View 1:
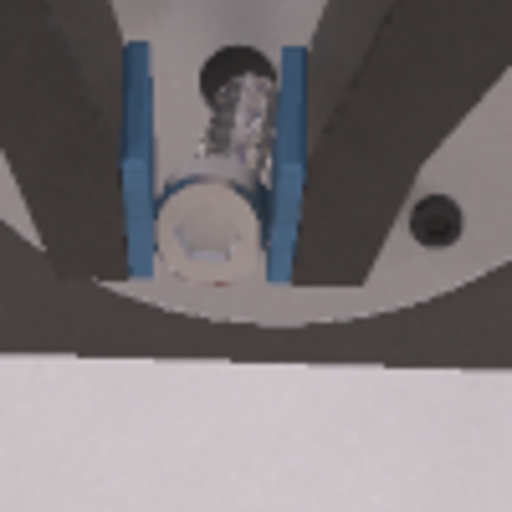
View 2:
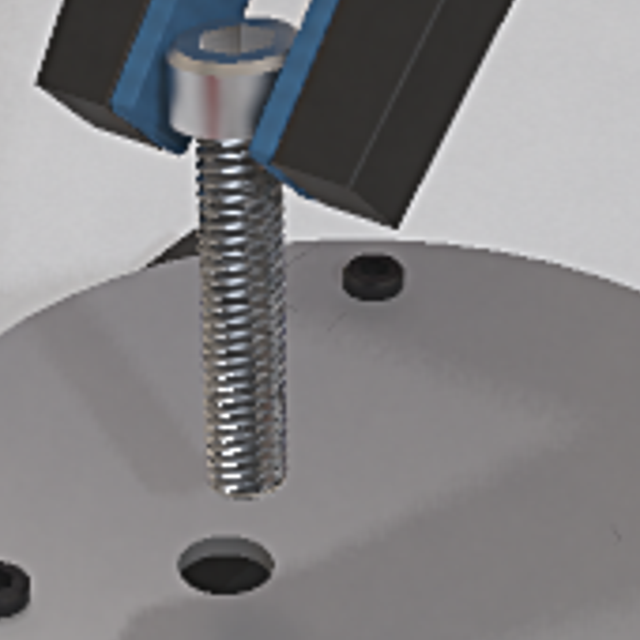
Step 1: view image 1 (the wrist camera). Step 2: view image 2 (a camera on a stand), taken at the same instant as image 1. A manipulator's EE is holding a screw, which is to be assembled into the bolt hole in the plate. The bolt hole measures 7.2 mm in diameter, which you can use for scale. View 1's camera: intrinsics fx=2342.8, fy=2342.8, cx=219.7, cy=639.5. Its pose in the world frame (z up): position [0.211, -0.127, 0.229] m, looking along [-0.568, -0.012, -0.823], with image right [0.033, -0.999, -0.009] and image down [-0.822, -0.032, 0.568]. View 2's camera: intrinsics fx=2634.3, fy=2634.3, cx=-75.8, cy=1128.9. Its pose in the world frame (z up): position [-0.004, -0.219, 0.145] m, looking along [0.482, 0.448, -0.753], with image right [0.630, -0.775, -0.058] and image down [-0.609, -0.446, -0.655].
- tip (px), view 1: (250, 106)
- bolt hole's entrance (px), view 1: (238, 82)
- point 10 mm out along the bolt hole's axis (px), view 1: (237, 125)
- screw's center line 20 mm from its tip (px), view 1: (224, 182)
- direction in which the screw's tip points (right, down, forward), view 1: [0.11, -0.51, 0.85]
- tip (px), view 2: (246, 481)
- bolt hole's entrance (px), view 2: (225, 565)
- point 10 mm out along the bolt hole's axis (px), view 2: (229, 451)
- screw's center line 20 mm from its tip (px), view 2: (240, 214)
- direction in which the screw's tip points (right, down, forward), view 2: [0.10, 0.74, 0.67]
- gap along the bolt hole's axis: 7.4 mm
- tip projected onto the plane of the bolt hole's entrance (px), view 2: (243, 564)
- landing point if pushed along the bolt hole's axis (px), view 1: (249, 75)

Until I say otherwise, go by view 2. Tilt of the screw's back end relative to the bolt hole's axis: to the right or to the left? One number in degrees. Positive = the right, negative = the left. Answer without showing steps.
-3

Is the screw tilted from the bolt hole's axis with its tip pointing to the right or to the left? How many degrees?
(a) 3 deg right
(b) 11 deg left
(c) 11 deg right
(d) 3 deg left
a

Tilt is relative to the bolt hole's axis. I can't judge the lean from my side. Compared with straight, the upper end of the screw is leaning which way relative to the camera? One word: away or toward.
away

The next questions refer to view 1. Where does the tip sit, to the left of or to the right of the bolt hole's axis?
right

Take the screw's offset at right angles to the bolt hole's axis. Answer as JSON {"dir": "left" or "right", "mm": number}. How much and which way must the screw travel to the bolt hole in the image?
{"dir": "left", "mm": 1.1}
